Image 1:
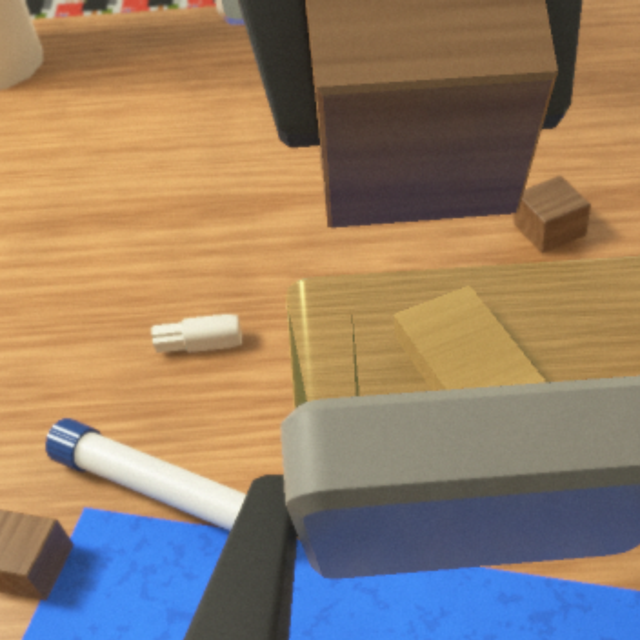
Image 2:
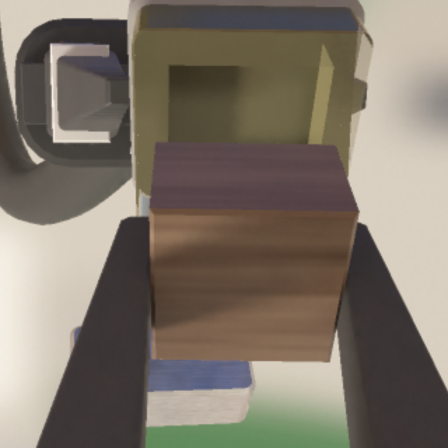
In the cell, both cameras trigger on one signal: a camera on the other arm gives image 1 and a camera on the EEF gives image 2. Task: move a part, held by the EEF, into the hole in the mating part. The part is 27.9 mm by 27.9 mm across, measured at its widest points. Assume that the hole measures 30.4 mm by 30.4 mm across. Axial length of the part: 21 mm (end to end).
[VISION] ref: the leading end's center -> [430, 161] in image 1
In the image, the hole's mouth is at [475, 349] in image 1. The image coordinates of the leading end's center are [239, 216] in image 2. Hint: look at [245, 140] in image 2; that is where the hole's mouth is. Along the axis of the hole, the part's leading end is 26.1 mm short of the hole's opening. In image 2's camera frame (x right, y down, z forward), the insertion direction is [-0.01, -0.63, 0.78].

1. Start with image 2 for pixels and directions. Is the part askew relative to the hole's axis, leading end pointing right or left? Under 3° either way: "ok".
ok
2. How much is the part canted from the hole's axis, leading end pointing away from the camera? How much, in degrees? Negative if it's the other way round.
+2
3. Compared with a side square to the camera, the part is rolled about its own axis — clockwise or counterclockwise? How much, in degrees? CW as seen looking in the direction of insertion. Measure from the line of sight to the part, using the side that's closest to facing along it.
clockwise, 8°
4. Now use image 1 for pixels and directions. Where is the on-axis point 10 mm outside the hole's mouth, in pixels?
[467, 275]
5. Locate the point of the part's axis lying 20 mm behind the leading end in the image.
[412, 31]
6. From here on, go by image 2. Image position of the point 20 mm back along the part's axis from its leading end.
[247, 291]
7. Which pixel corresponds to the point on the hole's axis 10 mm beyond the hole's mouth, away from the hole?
[249, 166]
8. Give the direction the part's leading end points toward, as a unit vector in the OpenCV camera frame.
[0.01, -0.60, 0.80]
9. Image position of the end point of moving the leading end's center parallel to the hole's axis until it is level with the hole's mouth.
[229, 141]
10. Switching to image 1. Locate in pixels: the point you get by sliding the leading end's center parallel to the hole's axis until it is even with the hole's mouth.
[451, 350]
